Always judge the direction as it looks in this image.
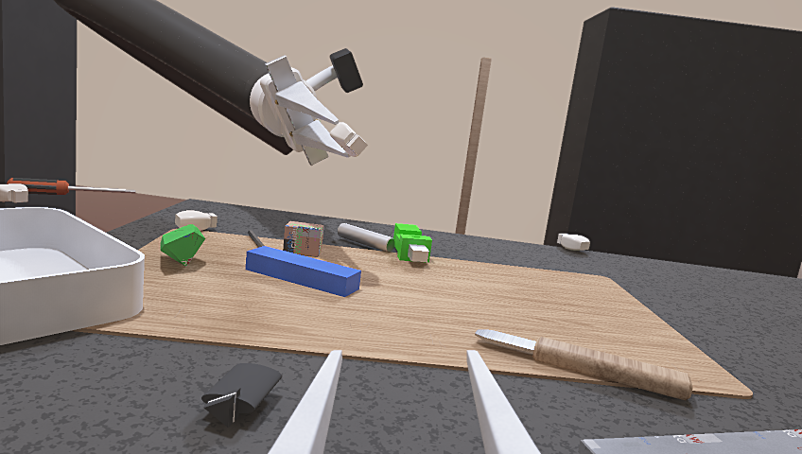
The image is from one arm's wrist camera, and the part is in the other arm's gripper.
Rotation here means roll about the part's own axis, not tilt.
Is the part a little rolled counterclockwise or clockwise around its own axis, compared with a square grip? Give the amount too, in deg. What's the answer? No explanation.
Counterclockwise, 22°
